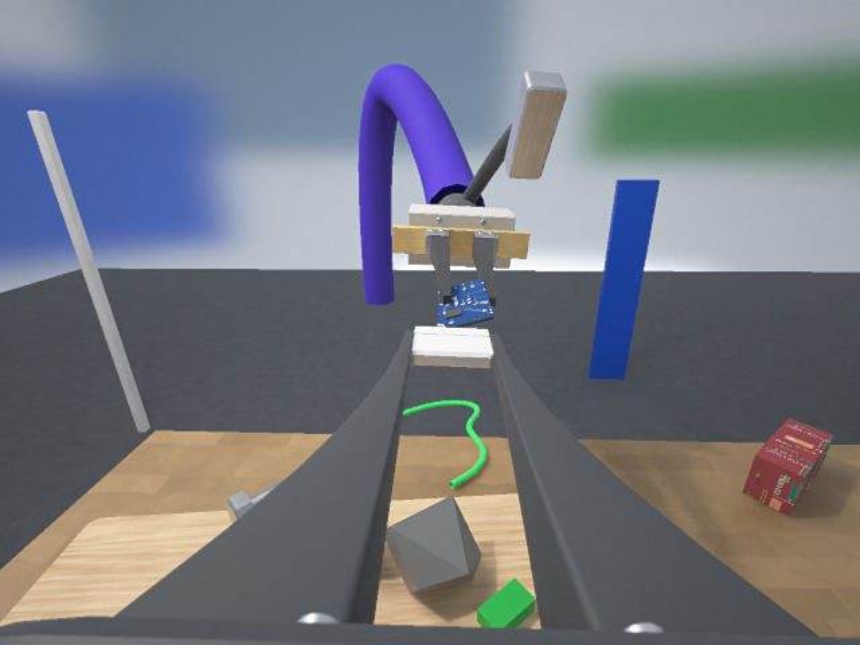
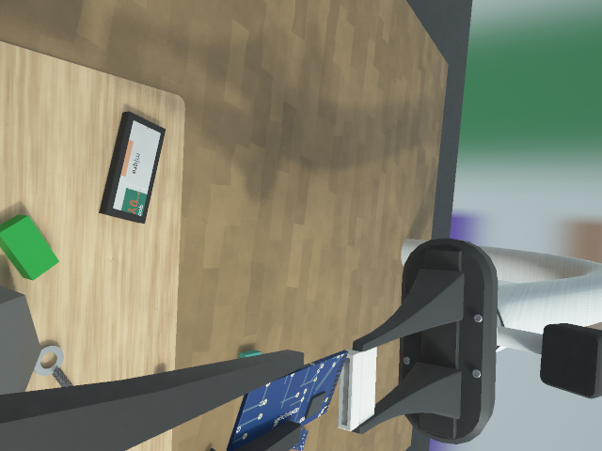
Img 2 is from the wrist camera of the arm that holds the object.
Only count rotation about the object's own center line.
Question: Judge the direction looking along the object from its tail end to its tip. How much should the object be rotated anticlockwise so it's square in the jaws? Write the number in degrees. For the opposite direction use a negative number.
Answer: 18

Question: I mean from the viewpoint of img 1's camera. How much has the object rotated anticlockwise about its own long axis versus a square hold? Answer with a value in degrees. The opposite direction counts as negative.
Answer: 18
